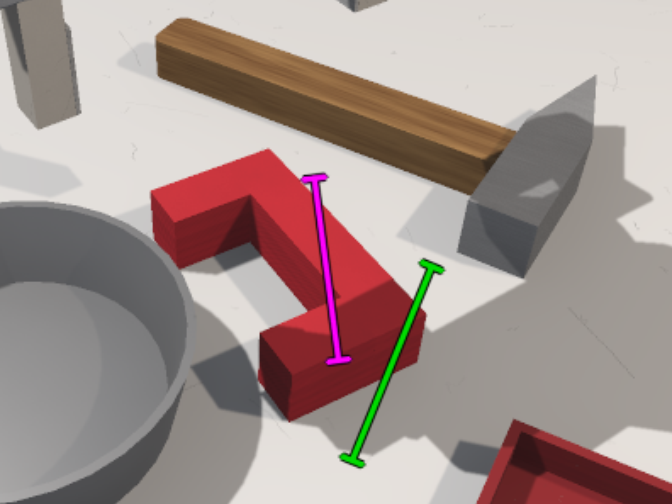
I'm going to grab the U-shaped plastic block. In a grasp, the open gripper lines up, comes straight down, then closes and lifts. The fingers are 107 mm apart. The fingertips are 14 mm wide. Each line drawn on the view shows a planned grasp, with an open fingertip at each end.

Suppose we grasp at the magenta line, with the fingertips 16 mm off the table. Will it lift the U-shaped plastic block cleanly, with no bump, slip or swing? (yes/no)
no
